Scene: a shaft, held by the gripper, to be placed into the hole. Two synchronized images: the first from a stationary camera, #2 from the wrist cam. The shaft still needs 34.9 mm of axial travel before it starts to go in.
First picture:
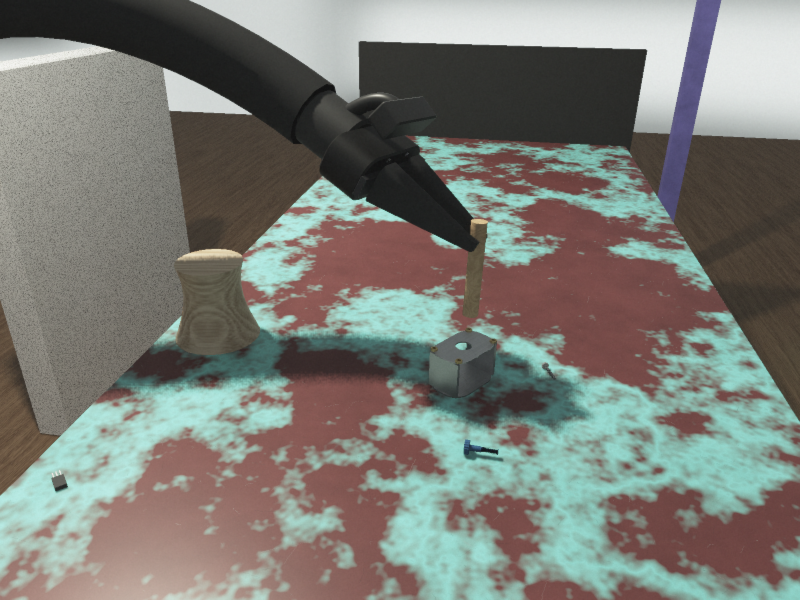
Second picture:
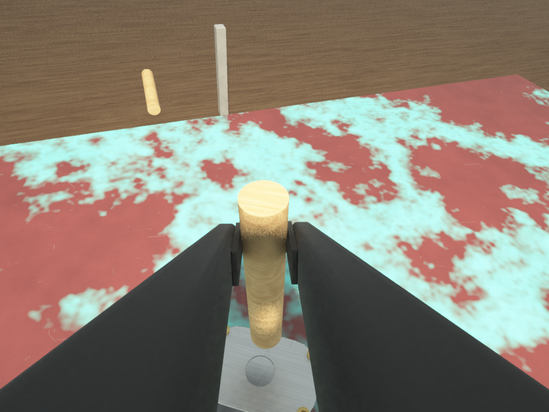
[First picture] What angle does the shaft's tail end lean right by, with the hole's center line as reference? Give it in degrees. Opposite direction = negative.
+2
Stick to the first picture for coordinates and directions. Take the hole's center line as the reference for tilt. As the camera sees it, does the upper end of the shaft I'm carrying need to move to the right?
No
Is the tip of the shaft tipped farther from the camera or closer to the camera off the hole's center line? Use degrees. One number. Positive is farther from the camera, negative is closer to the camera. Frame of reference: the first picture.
-3
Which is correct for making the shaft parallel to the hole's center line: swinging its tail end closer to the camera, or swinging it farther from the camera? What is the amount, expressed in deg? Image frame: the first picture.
3° closer
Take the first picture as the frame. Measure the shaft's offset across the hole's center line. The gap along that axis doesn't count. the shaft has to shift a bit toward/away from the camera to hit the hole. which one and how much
away, 3.0 mm
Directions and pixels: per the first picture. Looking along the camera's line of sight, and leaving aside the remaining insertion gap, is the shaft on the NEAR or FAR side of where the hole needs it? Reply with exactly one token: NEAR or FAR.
NEAR
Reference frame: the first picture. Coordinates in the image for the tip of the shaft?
(470, 314)
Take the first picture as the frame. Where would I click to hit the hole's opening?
(463, 345)
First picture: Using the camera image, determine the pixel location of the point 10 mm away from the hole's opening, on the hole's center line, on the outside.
(464, 336)
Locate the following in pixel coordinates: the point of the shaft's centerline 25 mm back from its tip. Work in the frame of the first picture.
(472, 289)
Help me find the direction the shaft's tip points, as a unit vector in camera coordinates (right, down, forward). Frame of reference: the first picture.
[-0.05, 0.91, 0.40]
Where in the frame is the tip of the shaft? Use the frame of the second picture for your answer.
(266, 333)
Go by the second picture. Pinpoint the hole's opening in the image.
(260, 370)
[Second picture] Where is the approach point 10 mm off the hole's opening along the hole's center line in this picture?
(260, 363)
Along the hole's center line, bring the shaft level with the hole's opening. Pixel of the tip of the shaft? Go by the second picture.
(262, 361)
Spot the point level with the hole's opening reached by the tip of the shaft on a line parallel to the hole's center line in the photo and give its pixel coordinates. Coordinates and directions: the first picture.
(467, 347)
